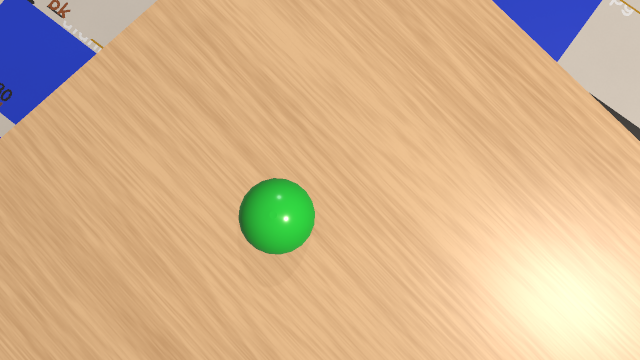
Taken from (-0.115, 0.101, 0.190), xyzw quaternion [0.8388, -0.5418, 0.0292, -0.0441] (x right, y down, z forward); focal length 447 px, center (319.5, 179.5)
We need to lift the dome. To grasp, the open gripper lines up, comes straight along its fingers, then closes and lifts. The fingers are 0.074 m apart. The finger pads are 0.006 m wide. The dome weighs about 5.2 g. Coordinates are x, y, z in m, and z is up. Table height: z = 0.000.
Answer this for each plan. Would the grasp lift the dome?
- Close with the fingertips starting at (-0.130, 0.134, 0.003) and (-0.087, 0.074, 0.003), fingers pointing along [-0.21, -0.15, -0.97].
Yes
